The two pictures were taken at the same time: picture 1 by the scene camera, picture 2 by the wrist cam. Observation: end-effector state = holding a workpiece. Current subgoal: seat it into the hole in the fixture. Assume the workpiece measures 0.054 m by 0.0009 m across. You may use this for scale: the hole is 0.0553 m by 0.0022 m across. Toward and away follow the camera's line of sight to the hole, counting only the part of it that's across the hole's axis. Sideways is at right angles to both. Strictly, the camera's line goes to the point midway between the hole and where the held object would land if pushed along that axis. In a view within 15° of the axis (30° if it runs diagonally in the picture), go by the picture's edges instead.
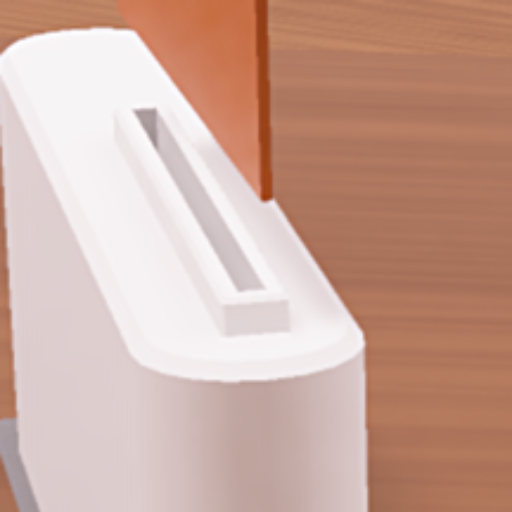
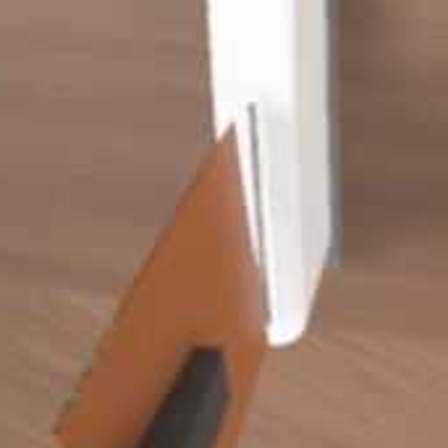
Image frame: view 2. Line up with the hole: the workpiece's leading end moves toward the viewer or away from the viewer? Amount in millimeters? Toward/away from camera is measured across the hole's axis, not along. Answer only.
0.3 mm away
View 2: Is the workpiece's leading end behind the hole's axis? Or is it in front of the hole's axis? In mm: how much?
0.3 mm in front
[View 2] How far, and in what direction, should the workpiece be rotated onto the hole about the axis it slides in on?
3 degrees clockwise
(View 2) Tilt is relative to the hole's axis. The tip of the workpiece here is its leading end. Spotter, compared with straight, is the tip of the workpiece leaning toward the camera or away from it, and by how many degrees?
Toward the camera, 2°
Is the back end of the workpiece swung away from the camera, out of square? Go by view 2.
Yes
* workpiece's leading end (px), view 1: [189, 100]
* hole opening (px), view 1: [193, 191]
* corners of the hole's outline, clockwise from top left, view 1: [130, 109], [156, 107], [267, 289], [236, 291]
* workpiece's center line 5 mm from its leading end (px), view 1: [186, 38]
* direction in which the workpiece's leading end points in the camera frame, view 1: [0.04, 0.91, 0.42]
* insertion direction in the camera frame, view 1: [0.04, 0.92, 0.38]
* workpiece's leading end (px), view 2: [251, 236]
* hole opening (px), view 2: [259, 221]
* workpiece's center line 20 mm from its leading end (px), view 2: [227, 292]
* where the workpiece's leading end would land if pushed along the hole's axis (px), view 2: [259, 219]
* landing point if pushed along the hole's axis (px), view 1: [192, 190]
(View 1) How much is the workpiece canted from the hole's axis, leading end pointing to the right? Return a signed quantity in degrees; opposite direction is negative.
0
